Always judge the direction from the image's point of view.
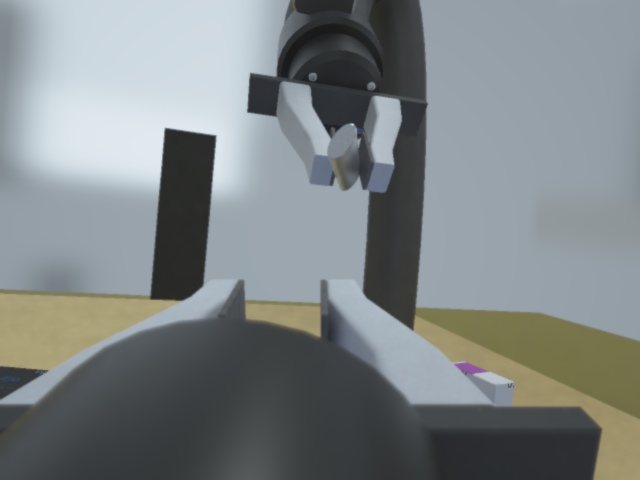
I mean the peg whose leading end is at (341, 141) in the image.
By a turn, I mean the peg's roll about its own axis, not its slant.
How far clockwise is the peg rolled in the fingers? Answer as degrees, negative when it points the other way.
30.6

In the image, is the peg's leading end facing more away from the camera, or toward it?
toward

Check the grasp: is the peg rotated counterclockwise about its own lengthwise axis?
no
